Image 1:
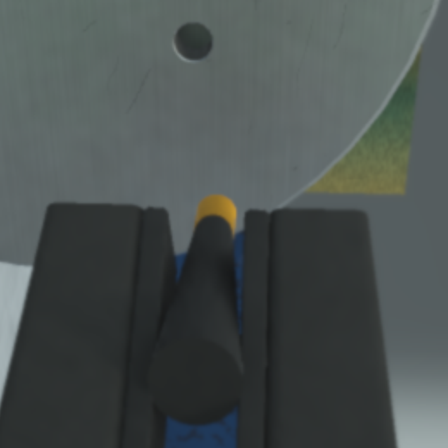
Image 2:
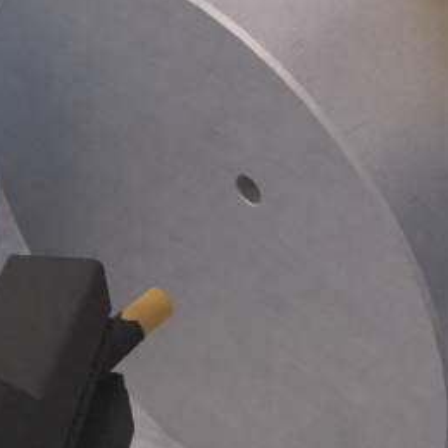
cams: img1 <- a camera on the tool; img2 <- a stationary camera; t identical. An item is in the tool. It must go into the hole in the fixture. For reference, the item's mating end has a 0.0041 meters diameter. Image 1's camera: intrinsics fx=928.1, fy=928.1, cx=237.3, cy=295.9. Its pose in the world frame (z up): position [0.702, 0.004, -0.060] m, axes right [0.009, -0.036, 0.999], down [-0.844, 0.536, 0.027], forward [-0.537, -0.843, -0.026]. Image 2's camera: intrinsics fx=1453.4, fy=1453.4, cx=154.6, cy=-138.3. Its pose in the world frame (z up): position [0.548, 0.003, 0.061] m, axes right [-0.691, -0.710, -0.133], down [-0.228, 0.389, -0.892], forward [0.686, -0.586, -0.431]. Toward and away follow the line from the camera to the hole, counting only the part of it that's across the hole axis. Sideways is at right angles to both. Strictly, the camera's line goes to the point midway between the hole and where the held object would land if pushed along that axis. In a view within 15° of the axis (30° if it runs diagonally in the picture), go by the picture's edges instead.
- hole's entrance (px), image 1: (193, 42)
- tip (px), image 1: (216, 211)
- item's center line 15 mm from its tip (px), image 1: (207, 285)
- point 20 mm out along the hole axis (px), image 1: (178, 101)
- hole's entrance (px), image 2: (248, 190)
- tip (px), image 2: (162, 301)
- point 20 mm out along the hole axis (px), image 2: (145, 269)
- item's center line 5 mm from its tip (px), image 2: (132, 325)
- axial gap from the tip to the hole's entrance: 25.6 mm
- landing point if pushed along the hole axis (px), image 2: (298, 193)
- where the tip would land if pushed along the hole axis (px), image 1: (227, 119)
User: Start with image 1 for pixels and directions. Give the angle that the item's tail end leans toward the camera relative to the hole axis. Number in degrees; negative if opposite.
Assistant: +1
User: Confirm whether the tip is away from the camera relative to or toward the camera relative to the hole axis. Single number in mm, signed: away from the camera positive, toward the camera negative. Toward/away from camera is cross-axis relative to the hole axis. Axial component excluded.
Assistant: +8.9
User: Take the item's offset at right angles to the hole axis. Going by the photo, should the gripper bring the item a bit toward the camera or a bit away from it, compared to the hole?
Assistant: A bit toward the camera, 8.9 mm.
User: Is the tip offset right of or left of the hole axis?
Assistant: right
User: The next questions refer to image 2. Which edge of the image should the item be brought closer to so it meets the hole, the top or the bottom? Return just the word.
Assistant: top
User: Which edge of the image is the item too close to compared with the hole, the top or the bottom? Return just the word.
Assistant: bottom
